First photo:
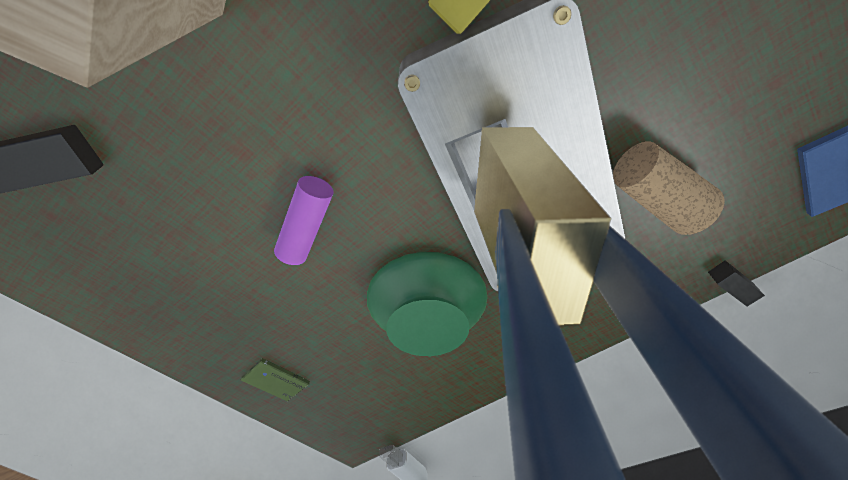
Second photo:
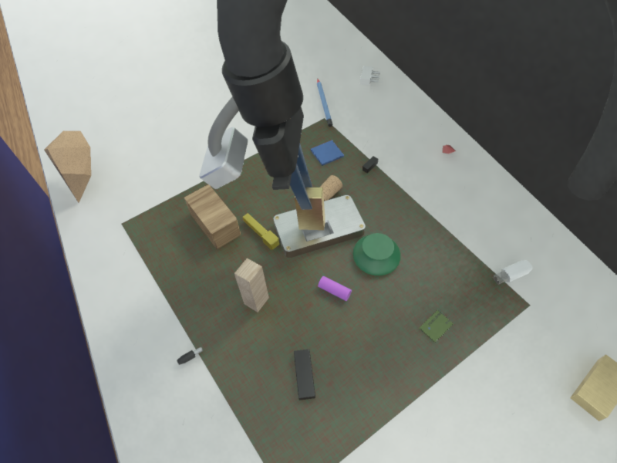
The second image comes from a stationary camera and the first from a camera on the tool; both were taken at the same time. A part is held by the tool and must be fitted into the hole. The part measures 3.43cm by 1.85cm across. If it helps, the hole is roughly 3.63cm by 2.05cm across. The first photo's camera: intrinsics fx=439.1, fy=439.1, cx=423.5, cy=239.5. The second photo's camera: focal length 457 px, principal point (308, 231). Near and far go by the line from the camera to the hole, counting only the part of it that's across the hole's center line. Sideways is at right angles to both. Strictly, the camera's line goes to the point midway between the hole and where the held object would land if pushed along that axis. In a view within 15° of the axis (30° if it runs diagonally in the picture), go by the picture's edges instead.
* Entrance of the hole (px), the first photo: (491, 174)
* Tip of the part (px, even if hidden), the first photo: (501, 171)
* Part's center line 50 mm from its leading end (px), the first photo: (543, 246)
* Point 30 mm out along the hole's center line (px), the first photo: (503, 215)
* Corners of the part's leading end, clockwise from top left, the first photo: (483, 128), (530, 127), (518, 208), (475, 210)
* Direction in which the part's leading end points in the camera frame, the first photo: [-0.09, -0.55, 0.83]
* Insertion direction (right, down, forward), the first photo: [-0.02, -0.60, 0.80]
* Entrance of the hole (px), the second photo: (317, 230)
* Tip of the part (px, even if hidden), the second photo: (312, 224)
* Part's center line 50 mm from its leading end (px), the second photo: (309, 199)
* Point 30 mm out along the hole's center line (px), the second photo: (317, 217)
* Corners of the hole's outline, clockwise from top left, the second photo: (302, 228), (327, 221), (332, 232), (307, 240)
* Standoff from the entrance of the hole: 10 mm
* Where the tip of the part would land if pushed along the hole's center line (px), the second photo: (312, 229)
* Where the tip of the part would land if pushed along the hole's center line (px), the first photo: (497, 158)

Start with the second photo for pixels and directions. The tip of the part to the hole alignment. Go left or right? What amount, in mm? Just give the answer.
Right, 7 mm

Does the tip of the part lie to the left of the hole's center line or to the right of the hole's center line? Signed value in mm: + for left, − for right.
7

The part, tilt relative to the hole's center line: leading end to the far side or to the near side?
Near side

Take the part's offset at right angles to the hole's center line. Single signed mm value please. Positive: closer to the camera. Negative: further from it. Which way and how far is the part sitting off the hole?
-3

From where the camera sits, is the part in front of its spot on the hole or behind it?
behind

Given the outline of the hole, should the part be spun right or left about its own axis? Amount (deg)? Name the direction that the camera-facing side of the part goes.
Right, 24.8°

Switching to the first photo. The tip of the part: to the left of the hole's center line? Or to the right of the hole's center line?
Right
